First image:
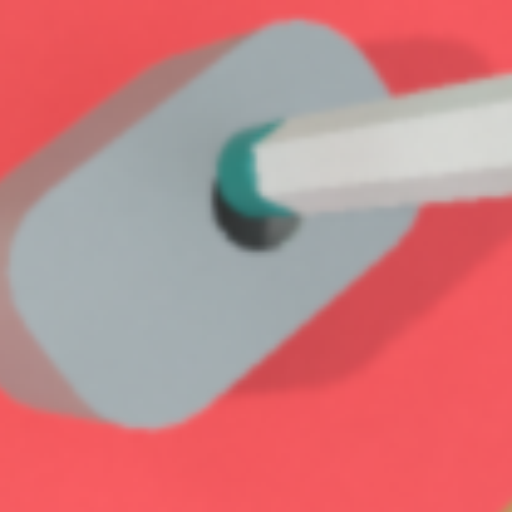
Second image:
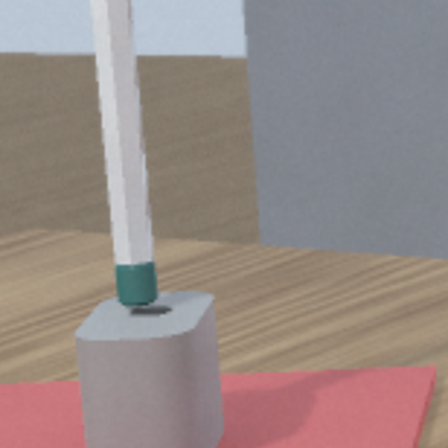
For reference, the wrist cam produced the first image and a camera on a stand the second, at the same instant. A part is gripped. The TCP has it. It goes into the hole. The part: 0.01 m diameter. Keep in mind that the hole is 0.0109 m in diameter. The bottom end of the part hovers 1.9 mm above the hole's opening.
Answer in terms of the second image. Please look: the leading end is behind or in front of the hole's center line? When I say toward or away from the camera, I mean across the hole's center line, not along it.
behind
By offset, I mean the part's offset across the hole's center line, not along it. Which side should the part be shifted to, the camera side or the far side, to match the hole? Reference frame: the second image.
The camera side, 1.6 mm.
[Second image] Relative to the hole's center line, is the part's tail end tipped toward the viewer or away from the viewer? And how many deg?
0°
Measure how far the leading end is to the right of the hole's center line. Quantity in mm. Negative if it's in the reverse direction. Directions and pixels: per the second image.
-2.9
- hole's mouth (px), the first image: (259,201)
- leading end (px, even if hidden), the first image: (256,172)
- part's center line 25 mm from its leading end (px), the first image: (355,157)
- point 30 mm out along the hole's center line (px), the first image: (379,187)
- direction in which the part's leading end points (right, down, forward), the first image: [-0.46, -0.01, 0.89]
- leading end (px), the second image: (138,302)
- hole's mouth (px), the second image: (150,310)
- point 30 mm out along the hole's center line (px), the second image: (139,188)
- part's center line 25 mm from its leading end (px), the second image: (129,201)
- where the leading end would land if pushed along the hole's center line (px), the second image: (139,310)
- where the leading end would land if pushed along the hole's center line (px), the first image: (249,173)
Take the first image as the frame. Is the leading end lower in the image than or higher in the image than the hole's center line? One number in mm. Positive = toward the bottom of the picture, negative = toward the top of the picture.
-3.2
